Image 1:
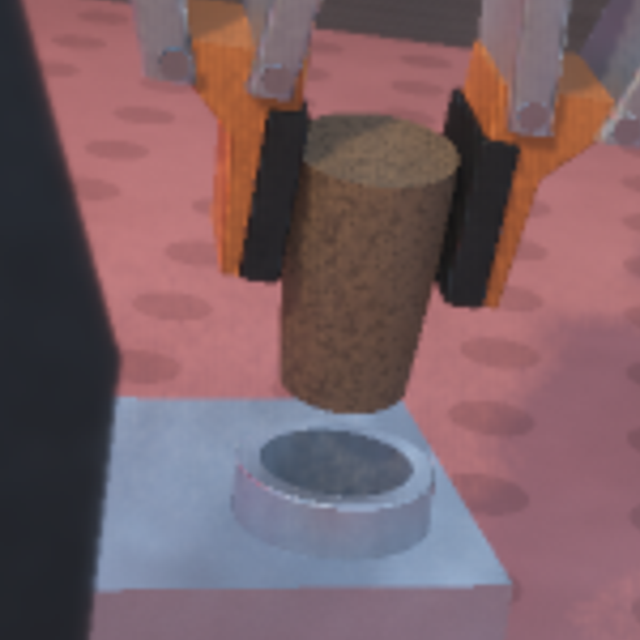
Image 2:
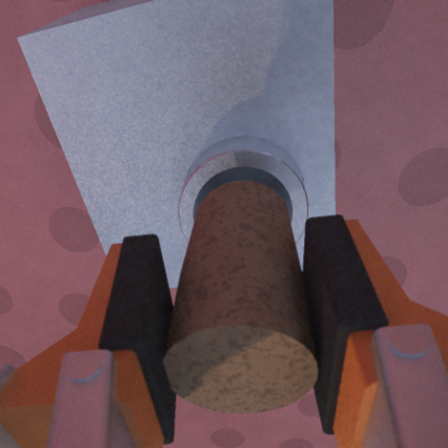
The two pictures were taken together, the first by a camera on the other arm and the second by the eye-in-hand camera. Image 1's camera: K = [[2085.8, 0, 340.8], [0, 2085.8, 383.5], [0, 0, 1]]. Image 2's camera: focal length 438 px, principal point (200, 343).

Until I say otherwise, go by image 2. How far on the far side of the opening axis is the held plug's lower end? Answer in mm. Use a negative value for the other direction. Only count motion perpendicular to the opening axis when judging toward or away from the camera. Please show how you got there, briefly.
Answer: Image 2: leading end at (241, 222), opening at (242, 216)
Image 1: leading end at (342, 379), opening at (336, 461)
Let g be the gap along the axis, d the offset away from image 2's camera, and s the offset to the right in image 2
s ≈ -0.1 mm
In image 2 it looks 1.4 mm out along the axis: 0.45 g + 0.89 d = 1.4
In image 1 it looks 13.6 mm out along the axis: 0.91 g - 0.42 d + 0.04 s = 13.6
Solving: g = 12.7 mm, d = -4.9 mm
Answer: -4.9

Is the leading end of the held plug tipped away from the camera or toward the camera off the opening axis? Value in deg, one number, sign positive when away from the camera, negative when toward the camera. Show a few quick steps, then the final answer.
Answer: If it were straight, the held plug would be seen about 28° from end-on
It's seen about 36° from end-on
Its back end leans 36 - 28 = 8° away from the camera, so its leading end points toward the camera
Answer: -8
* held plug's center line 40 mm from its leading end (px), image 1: (373, 161)
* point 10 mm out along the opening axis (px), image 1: (342, 406)
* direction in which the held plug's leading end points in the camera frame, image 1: [-0.12, 0.84, 0.52]
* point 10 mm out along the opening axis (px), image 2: (241, 235)
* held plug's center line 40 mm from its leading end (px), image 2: (238, 364)
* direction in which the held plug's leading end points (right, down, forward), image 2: [0.07, -0.79, 0.61]
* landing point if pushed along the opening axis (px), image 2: (242, 198)
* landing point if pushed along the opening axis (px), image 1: (334, 449)

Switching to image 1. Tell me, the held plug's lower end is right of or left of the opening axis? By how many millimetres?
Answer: left, 0.5 mm
